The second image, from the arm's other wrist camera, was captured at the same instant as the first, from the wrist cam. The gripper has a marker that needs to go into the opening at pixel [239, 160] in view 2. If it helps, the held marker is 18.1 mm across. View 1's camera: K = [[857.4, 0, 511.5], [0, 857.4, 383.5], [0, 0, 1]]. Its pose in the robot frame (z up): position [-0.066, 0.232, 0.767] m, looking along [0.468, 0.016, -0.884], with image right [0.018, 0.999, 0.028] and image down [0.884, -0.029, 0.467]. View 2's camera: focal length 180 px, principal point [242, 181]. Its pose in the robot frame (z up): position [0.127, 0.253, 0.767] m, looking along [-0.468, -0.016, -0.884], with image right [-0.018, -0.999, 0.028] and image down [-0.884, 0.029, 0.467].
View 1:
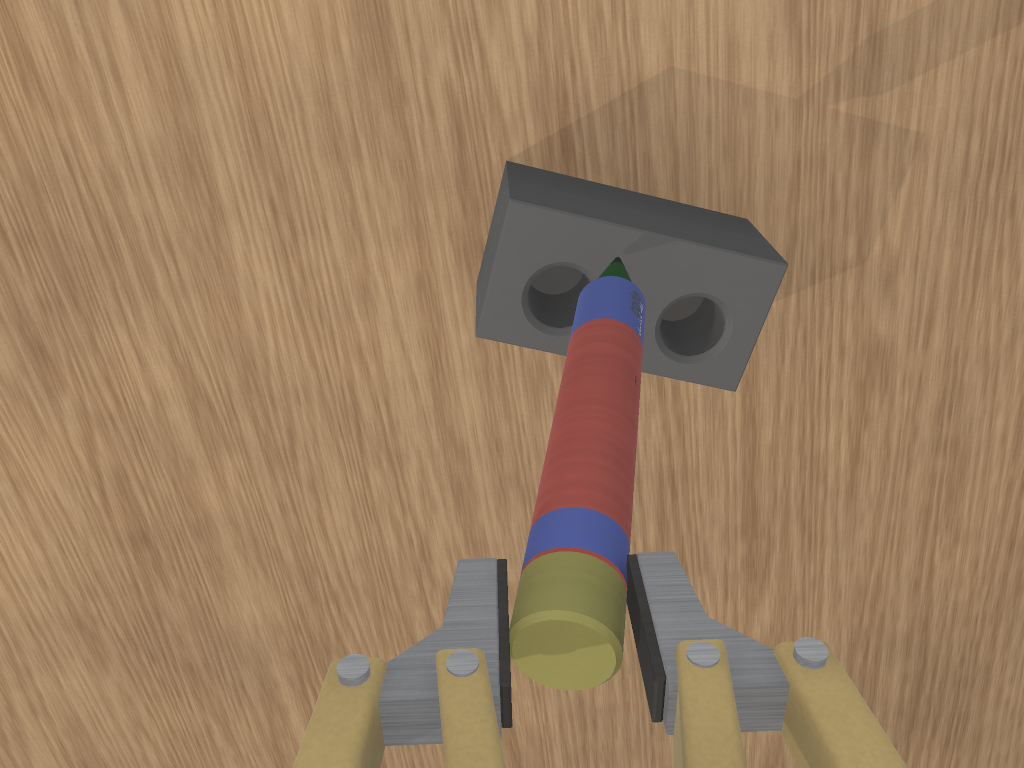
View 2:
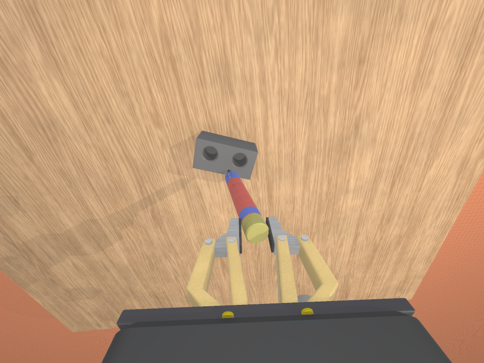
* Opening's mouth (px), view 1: [561, 299]
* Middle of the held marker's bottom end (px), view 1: [617, 259]
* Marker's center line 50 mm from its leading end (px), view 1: [606, 345]
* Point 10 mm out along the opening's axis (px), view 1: [564, 313]
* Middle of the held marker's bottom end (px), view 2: [228, 170]
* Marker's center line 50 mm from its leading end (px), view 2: [234, 183]
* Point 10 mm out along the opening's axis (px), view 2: [239, 163]
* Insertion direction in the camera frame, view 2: [-0.03, -0.47, 0.88]
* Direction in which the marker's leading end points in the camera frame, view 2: [-0.21, -0.37, 0.90]
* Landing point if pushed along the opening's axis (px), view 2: [228, 169]
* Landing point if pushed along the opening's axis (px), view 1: [616, 256]
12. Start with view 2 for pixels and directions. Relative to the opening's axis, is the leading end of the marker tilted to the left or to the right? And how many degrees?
Left, 10°
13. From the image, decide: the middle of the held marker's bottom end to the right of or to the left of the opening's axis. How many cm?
Left, 1.53 cm
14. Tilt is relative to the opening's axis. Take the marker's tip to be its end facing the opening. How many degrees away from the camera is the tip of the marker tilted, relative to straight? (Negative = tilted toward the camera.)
6°
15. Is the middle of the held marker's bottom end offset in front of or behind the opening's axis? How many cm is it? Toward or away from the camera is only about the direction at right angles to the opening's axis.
Behind, 1.43 cm
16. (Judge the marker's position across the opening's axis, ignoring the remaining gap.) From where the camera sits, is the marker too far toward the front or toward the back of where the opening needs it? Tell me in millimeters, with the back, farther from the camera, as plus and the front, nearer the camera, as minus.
+14.3 mm
